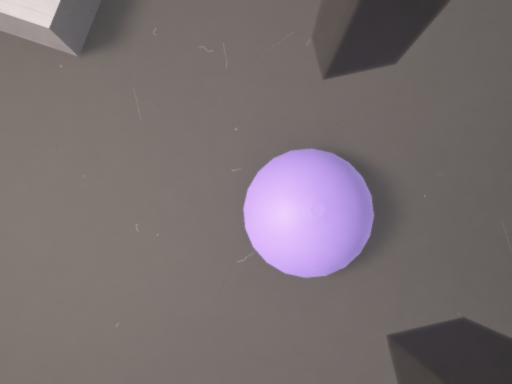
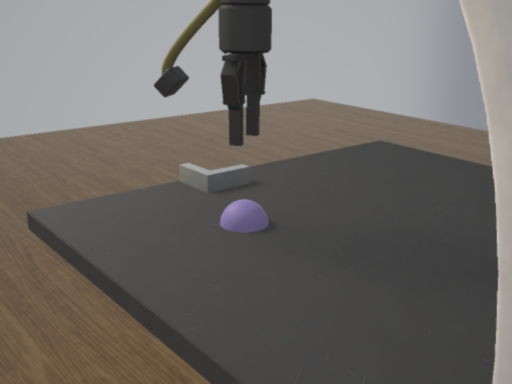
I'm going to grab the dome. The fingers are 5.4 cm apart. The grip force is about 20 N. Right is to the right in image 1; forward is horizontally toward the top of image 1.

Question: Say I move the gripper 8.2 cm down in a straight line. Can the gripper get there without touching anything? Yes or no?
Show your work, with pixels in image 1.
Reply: Path of the gripper's tip: (390, 195) to (321, 211)
Height above the table: 12.0 cm to 3.7 cm
Nothing is in the way.
Answer: Yes
